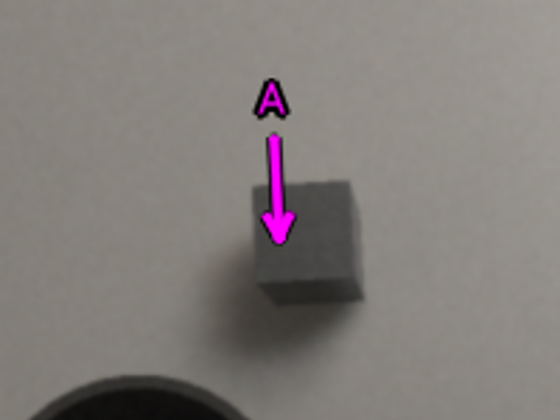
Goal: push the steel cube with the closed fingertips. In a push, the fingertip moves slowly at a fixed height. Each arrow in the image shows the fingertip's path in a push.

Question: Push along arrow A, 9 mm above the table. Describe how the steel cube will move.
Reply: It slides, and turns counterclockwise by about 25° (seen from above).
